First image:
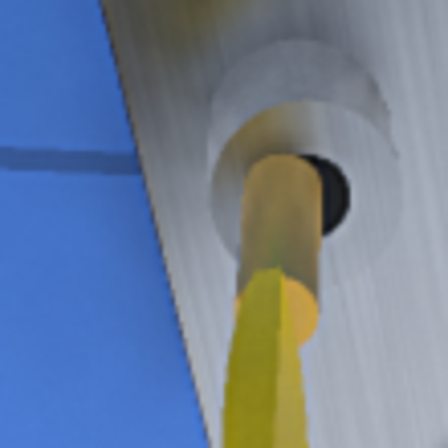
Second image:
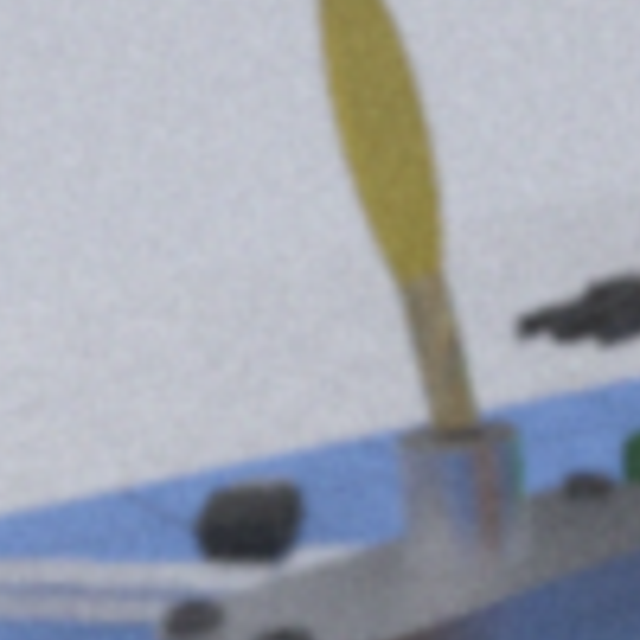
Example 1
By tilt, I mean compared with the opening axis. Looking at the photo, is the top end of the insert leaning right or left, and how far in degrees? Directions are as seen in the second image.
Left, 8°
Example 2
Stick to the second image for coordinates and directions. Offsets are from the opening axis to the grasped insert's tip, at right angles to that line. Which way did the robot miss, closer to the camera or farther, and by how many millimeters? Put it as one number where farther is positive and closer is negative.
+1.9 mm
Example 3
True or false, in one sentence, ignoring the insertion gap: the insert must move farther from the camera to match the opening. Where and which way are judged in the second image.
False, it must not move farther from the camera.
